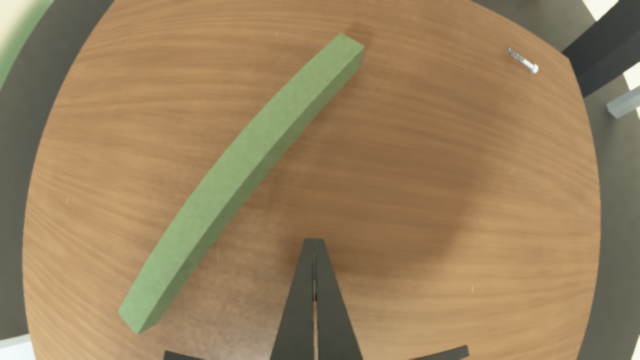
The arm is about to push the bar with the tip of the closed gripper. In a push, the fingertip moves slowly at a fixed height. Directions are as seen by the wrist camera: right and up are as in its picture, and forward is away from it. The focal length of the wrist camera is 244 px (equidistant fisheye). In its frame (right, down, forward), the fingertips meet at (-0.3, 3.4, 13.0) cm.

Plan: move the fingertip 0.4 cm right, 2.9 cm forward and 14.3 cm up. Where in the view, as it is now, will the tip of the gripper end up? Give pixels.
(320, 34)

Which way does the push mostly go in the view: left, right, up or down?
up

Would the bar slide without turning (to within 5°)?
No.

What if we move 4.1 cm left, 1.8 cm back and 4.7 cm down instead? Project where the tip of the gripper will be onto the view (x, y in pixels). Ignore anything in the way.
(239, 328)
